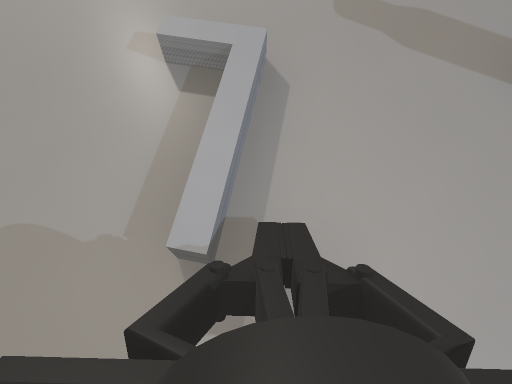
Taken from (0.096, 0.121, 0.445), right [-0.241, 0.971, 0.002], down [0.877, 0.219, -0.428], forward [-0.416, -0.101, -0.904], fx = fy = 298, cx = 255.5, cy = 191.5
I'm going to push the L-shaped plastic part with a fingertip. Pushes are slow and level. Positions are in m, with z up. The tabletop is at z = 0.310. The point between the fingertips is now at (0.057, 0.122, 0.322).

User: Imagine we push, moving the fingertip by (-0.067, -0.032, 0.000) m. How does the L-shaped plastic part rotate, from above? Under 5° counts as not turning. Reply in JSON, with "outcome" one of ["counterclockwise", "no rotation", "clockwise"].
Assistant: {"outcome": "no rotation"}
